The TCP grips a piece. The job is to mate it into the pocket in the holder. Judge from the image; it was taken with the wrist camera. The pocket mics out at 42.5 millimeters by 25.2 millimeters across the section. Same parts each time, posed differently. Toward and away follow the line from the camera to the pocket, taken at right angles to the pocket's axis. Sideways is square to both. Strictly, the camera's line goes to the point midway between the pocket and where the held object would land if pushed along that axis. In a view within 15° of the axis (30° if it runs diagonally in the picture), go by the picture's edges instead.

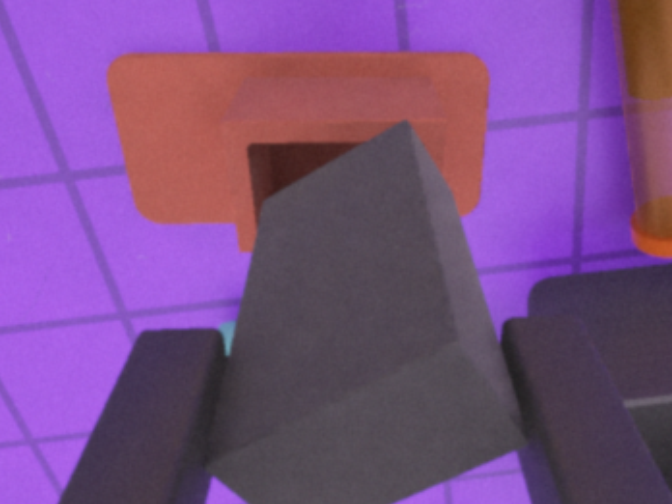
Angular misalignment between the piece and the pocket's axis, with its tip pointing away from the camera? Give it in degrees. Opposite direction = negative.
-2
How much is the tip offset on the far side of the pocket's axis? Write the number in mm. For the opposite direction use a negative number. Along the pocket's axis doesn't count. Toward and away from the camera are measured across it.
1.7
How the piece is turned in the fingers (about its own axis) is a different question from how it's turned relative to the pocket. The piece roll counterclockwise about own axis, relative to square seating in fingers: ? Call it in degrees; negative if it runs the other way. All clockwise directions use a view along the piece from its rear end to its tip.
31
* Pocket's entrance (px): x=338, y=189

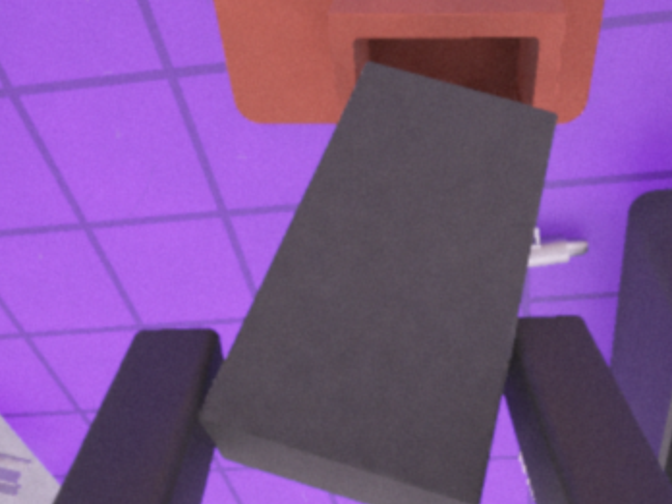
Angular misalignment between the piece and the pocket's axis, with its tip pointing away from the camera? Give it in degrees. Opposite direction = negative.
-17
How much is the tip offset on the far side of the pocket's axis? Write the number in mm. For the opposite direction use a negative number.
2.4
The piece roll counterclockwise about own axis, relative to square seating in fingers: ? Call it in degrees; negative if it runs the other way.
-3
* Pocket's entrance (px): x=445, y=89

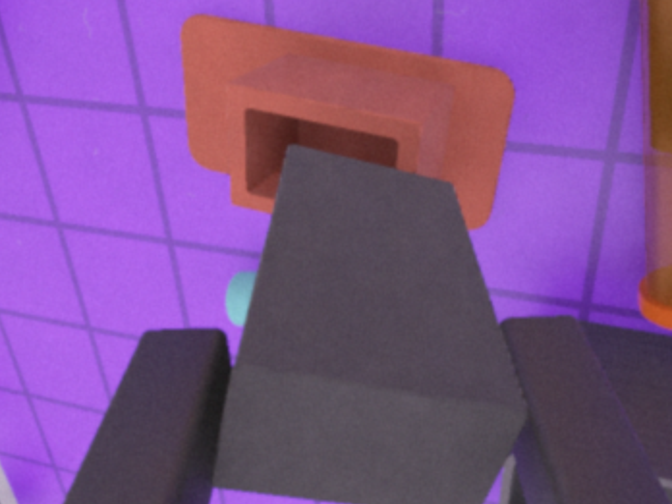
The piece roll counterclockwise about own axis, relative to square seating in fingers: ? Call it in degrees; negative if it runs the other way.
-15
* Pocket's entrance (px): x=318, y=168

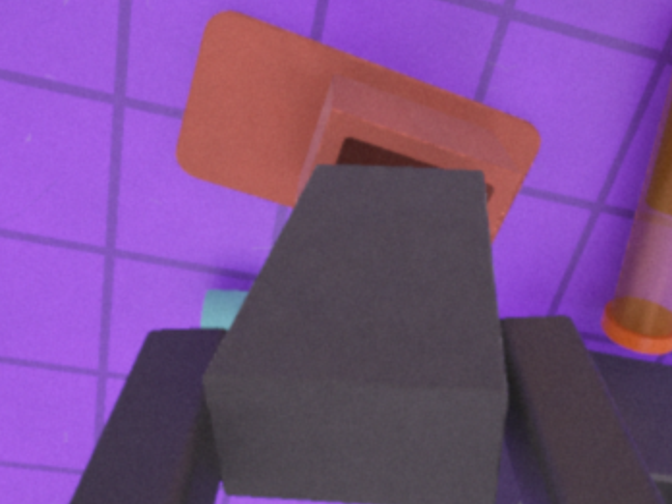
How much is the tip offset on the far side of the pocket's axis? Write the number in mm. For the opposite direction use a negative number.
-2.4
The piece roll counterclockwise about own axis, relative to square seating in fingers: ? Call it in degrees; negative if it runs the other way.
0
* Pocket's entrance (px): x=405, y=203

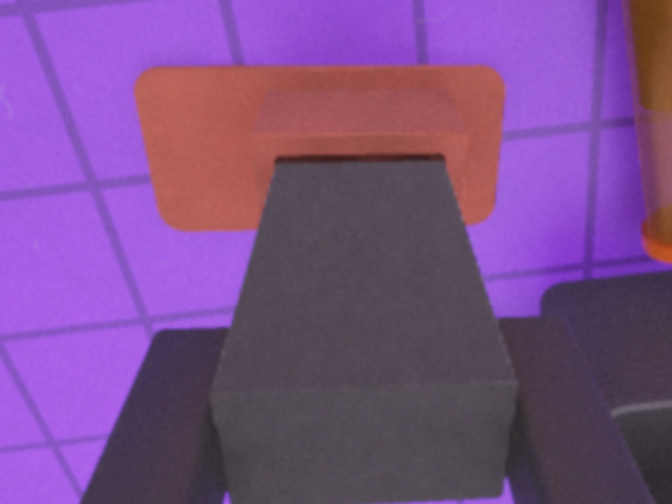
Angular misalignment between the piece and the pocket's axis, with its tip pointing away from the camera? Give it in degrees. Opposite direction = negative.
0
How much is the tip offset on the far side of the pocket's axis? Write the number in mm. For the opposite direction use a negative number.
0.0
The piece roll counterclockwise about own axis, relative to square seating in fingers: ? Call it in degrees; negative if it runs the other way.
0
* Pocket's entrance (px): x=361, y=200

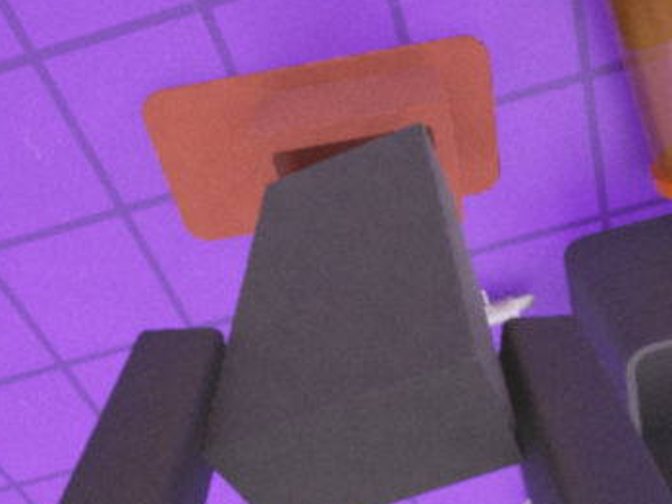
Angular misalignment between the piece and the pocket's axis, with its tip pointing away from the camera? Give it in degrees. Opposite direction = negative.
-4
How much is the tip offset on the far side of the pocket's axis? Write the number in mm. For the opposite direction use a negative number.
-2.9
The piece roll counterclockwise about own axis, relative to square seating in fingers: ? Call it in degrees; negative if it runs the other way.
23
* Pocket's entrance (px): x=360, y=182

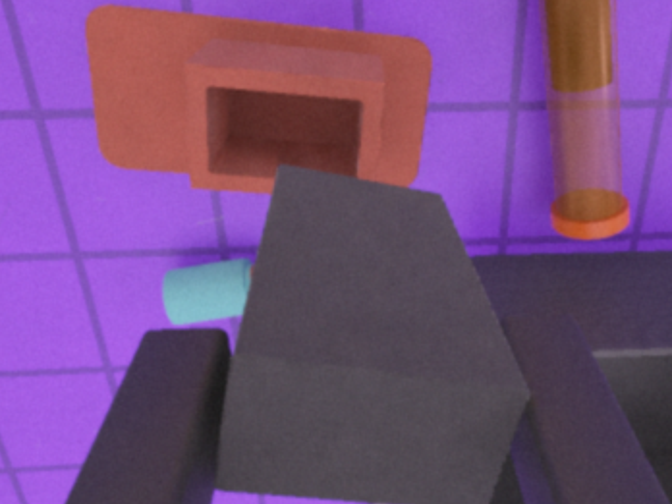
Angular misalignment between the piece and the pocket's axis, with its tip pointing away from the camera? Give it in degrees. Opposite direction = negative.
3
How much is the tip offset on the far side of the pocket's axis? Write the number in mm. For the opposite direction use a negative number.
10.5
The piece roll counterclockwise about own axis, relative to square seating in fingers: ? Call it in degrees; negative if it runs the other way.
-13
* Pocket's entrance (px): x=284, y=137

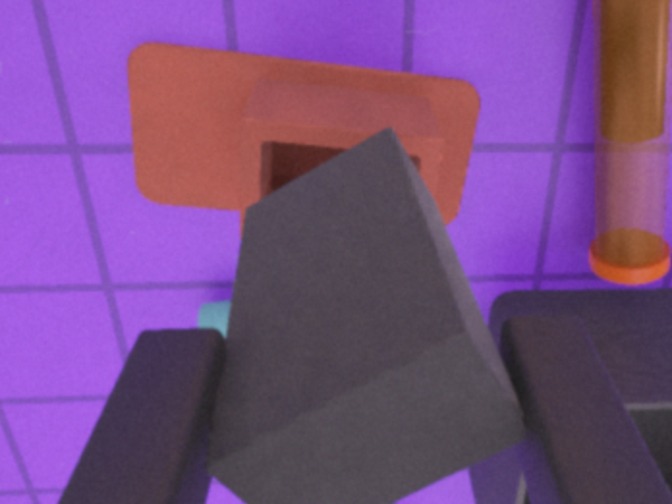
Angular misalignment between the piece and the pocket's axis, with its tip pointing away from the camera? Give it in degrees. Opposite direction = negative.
0
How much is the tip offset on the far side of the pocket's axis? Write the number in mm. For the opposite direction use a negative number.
-3.4
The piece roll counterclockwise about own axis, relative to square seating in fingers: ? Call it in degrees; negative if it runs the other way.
29
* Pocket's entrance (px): x=339, y=191
